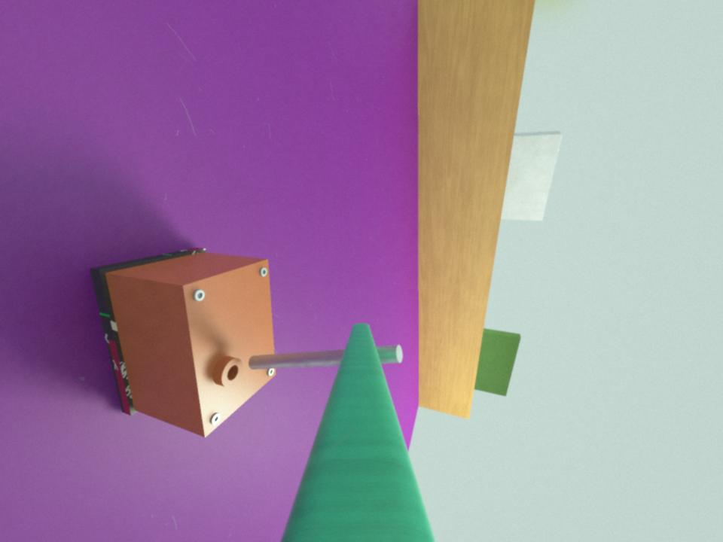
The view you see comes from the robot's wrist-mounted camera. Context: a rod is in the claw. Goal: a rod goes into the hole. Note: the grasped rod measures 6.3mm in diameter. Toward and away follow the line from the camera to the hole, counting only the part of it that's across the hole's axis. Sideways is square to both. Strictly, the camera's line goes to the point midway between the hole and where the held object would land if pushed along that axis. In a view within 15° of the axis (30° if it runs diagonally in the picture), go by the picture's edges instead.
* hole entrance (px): [232, 372]
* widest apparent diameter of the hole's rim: 16 px
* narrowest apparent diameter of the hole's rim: 9 px
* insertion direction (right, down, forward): [-0.93, -0.10, 0.34]
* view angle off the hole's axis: 51.7°
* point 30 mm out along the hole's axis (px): [290, 388]
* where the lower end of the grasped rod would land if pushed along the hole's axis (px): [246, 360]
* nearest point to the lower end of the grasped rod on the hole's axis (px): [240, 374]

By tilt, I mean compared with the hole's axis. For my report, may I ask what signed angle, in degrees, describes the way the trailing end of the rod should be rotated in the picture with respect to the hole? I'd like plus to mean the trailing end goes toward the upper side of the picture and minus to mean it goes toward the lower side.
-11.8°

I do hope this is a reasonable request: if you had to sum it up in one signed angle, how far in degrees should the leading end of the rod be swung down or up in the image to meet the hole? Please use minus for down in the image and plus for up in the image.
+11.8°

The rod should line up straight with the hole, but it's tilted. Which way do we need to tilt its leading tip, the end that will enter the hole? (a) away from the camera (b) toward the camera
b

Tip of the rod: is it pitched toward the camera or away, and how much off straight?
Away, 12.1°

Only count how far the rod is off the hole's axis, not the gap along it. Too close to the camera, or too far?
Too far.
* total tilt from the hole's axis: 16.9°
